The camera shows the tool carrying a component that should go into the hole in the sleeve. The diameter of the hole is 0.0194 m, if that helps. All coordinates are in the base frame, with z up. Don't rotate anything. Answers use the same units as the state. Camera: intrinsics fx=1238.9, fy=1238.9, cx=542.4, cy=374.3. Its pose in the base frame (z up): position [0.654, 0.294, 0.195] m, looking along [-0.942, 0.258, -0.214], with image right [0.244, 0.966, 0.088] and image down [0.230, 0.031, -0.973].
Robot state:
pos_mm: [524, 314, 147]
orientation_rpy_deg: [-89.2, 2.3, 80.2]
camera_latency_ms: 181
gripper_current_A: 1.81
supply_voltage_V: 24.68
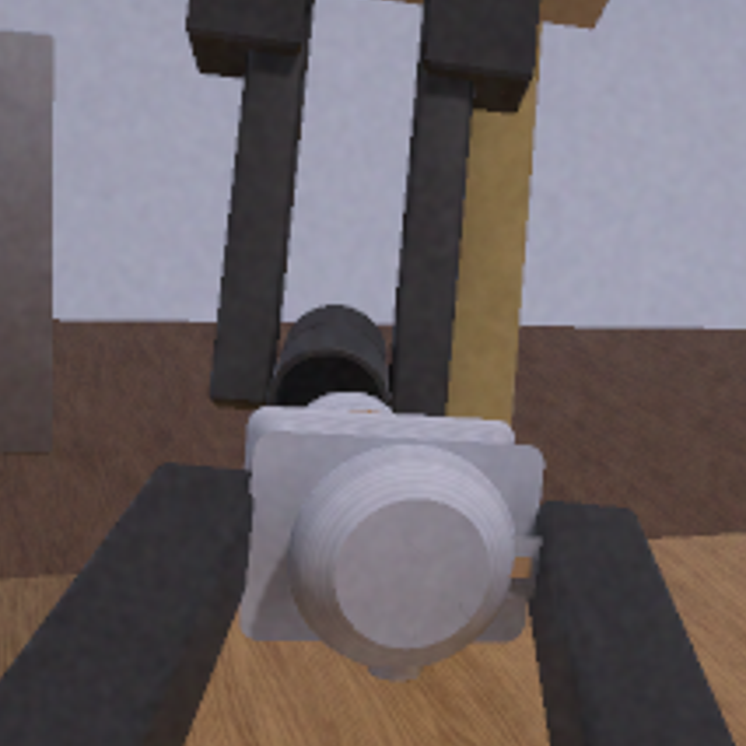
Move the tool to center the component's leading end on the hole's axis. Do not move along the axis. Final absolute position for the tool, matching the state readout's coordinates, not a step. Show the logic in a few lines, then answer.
Now at [524, 314, 147]
Move by [0, -4, -6]
x: 524 + 0 = 524
y: 314 - 4 = 310
z: 147 - 6 = 141
Final answer: [524, 310, 141]
